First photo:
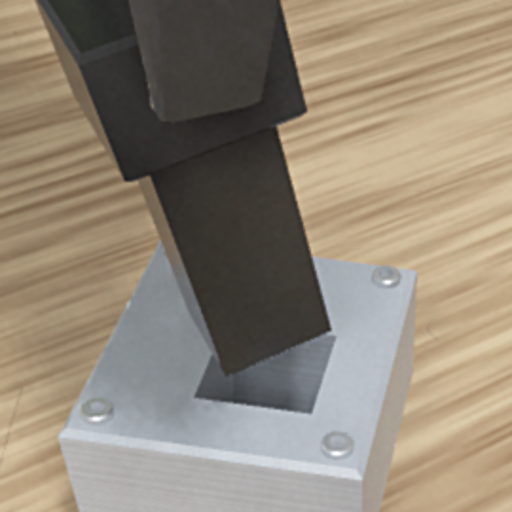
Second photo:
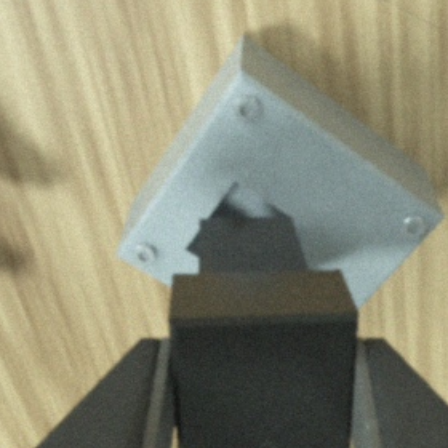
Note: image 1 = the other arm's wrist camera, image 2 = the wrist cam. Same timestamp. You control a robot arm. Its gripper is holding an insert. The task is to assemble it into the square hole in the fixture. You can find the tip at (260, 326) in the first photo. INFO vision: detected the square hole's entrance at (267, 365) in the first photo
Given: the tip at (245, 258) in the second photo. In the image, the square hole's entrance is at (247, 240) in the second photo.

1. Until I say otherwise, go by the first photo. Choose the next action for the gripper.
Swing the insert's rear end 10° to the right, pivoting on its tip. Roll it 35° clockwise, as seen from its rear end. Shift the insert 0.6 mm to the right. Then slide it straight in.
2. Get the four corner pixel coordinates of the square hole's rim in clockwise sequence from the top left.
(226, 320), (336, 335), (311, 414), (193, 397)
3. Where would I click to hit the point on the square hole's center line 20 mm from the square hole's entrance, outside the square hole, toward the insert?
(259, 281)
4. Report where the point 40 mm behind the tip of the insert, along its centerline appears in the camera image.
(197, 134)
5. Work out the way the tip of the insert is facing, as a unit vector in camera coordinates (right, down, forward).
[0.12, 0.65, 0.75]
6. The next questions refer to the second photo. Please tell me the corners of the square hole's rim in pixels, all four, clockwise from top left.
(235, 180), (311, 230), (258, 294), (184, 249)
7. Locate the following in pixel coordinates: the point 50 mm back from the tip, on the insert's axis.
(259, 358)
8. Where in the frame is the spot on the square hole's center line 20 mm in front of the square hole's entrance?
(245, 283)
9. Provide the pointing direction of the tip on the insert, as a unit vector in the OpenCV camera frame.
[-0.07, -0.47, 0.88]
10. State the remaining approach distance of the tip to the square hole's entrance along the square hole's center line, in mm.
10.1 mm
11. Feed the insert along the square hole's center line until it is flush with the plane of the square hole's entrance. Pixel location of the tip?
(246, 237)
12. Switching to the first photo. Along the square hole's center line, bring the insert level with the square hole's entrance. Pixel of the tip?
(264, 367)
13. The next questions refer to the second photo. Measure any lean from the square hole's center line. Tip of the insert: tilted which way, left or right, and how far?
3° to the left
